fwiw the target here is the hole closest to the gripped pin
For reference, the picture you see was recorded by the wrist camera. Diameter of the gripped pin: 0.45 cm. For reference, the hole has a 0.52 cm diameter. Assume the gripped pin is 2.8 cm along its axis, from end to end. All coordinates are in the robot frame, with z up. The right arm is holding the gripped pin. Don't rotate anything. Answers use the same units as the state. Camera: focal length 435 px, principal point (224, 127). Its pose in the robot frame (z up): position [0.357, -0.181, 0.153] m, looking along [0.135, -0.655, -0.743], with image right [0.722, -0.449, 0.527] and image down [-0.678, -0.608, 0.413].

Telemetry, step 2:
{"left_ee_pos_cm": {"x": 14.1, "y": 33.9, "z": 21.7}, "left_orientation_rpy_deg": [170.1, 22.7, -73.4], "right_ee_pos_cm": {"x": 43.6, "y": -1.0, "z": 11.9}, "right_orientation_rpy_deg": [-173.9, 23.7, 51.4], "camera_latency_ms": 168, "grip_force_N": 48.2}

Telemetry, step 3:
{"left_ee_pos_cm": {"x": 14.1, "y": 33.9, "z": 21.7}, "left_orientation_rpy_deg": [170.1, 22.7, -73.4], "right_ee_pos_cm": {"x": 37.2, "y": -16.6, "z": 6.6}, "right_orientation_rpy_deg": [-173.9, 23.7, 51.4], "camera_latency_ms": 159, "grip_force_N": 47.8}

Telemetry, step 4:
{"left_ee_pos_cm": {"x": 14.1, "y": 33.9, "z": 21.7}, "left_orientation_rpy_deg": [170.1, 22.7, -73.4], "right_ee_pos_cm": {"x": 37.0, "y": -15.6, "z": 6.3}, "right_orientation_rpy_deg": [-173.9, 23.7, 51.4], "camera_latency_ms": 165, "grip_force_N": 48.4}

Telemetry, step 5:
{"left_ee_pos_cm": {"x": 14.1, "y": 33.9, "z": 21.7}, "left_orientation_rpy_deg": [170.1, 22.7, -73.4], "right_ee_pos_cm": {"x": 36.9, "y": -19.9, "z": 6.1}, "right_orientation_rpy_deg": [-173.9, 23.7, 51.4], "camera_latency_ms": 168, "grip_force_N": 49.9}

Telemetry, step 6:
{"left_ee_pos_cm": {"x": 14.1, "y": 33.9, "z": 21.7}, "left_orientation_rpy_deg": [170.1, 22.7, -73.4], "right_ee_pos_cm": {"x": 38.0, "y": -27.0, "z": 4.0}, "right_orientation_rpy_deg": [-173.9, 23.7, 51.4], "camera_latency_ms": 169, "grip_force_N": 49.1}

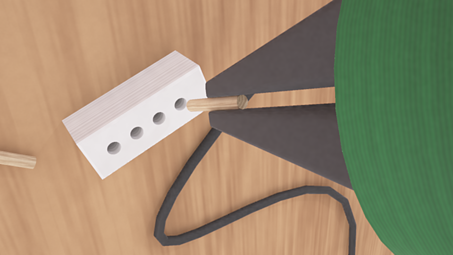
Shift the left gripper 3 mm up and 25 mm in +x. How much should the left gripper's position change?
{"x": 2.5, "y": 0.0, "z": 0.3}

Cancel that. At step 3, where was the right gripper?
{"x": 37.2, "y": -16.6, "z": 6.6}

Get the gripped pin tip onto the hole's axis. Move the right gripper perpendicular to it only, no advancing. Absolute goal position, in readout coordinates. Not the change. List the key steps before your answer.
Now at {"x": 38.0, "y": -27.0, "z": 4.0}
Move by {"x": -0.2, "y": -0.1, "z": 0.0}
x: 38.0 - 0.2 = 37.8
y: -27.0 - 0.1 = -27.1
z: 4.0 + 0.0 = 4.0
So: {"x": 37.8, "y": -27.1, "z": 4.0}
